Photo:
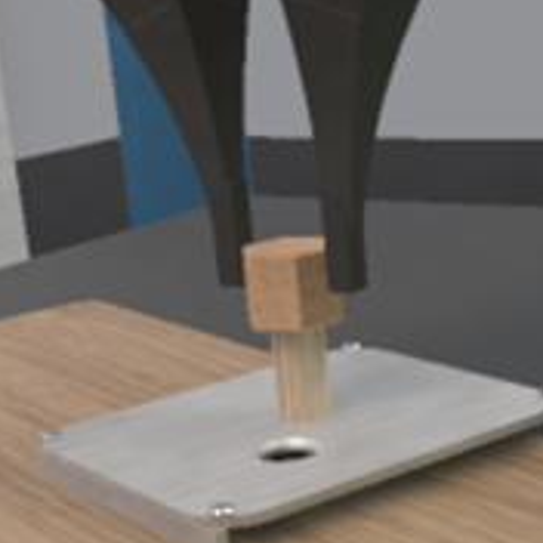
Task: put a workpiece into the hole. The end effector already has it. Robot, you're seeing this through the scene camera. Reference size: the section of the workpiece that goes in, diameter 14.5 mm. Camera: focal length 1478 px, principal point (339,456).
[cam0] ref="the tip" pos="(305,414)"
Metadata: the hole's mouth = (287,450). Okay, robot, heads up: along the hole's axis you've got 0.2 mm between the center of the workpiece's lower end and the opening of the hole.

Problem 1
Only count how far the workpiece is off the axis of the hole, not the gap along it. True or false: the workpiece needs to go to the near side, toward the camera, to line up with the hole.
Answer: True
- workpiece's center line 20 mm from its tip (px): (298,343)
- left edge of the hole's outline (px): (257,452)
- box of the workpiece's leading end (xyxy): [278, 406, 332, 423]
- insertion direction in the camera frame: [0.08, 0.94, 0.33]
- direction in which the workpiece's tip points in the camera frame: [0.09, 0.94, 0.33]
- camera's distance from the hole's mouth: 37.4 cm
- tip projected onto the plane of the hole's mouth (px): (305,415)
